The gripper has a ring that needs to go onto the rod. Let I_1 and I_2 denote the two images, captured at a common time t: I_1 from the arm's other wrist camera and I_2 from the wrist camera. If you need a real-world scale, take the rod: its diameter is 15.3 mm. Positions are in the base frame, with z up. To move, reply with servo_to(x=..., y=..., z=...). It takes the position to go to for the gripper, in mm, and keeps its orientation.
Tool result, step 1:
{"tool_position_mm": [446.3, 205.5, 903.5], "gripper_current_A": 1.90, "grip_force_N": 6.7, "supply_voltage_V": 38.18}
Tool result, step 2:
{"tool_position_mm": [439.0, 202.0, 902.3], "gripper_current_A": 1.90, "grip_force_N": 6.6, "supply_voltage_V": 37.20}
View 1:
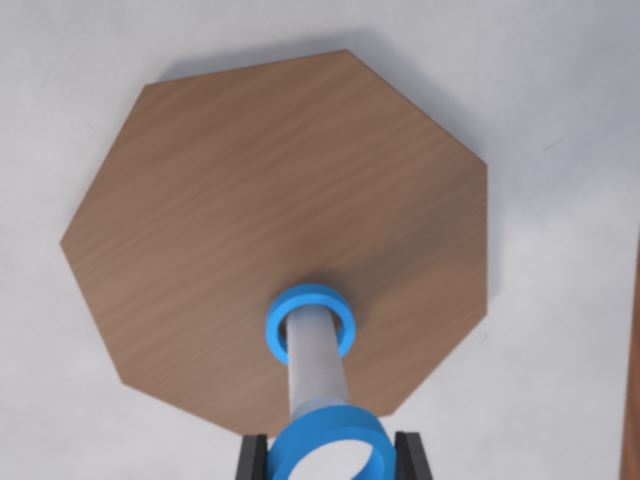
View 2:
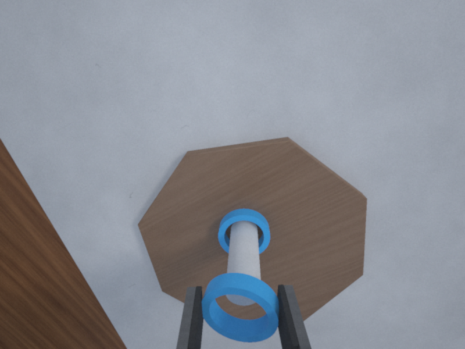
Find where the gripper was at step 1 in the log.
[446.3, 205.5, 903.5]

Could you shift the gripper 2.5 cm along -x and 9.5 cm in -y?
servo_to(x=414.0, y=107.0, z=902.3)

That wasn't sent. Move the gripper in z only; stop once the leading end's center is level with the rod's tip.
servo_to(x=439.0, y=202.0, z=895.5)
